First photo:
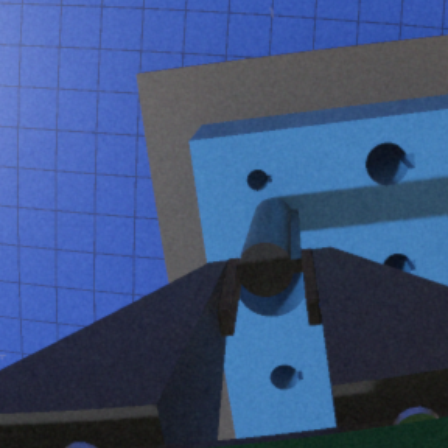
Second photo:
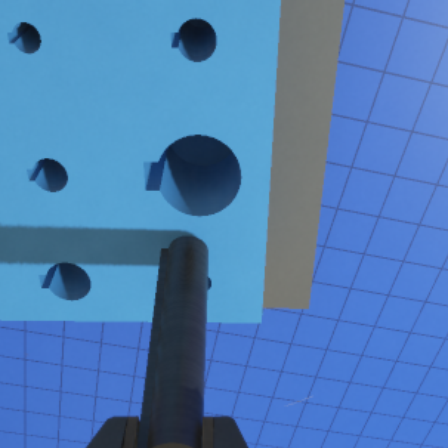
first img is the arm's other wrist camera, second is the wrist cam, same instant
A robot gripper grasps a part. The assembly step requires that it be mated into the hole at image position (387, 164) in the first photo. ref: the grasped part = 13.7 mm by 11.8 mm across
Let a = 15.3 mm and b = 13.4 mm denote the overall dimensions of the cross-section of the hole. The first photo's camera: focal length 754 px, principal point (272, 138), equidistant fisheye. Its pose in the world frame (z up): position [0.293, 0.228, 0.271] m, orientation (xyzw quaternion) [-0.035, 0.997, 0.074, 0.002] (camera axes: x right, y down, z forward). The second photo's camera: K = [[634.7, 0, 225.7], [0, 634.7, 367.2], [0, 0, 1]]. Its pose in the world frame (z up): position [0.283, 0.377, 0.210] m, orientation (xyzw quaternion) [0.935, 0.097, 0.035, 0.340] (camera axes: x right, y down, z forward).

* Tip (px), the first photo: (273, 216)
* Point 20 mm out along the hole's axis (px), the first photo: (397, 176)
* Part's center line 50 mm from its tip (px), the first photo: (268, 248)
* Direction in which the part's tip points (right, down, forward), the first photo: [0.02, -0.05, 1.00]
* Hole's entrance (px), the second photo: (68, 282)
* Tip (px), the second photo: (188, 252)
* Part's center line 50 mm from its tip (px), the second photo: (179, 379)
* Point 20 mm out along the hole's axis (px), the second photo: (54, 320)
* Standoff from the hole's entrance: 2 mm
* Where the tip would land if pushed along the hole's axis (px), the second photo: (188, 249)
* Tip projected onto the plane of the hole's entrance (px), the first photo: (273, 215)
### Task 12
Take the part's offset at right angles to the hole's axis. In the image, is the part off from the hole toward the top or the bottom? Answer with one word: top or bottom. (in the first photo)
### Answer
bottom
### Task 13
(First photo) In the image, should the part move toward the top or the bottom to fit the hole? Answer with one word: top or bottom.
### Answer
top
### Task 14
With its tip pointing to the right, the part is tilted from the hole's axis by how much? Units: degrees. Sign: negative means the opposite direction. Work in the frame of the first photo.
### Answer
1
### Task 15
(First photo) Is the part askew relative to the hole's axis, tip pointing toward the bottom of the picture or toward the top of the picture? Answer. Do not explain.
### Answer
Down
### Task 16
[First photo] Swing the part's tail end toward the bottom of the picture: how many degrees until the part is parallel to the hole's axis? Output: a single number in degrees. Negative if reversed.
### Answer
6
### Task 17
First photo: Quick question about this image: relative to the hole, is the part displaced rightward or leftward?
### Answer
It's displaced leftward.
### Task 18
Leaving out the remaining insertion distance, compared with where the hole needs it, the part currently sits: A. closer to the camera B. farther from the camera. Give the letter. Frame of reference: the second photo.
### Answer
A
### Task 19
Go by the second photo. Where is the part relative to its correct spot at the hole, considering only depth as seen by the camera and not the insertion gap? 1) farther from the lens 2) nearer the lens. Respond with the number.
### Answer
2
